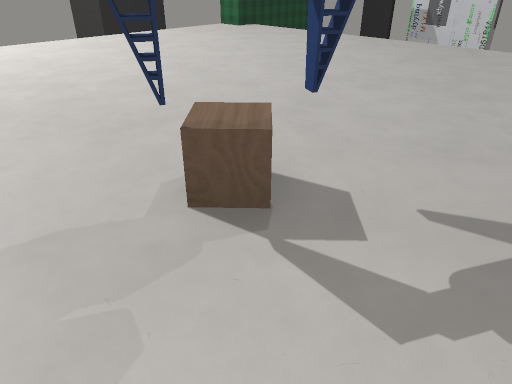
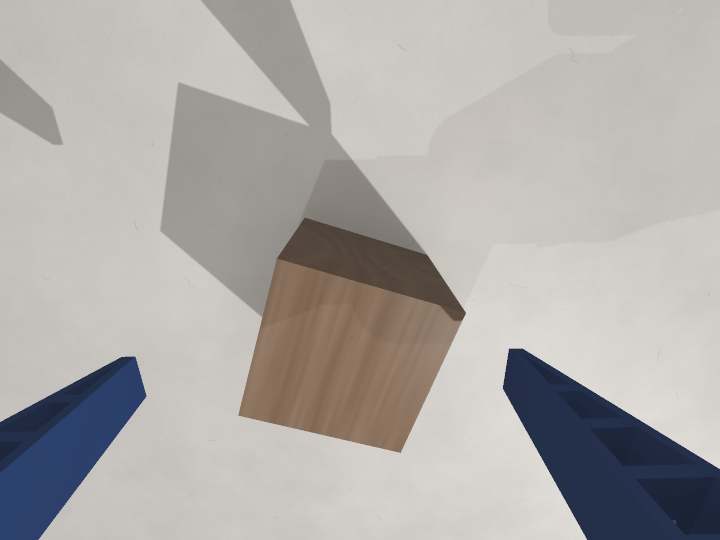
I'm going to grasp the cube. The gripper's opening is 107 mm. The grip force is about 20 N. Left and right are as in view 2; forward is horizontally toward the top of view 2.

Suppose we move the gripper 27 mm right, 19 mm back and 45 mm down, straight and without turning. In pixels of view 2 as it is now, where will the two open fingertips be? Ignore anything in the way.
[274, 346] and [519, 341]

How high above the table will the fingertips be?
35 mm

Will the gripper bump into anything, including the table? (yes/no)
yes

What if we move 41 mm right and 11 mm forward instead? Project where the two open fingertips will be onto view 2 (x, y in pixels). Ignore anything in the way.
[277, 342] and [652, 334]

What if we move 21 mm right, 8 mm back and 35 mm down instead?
[250, 337] and [518, 332]

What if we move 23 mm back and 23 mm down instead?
[189, 390] and [472, 384]
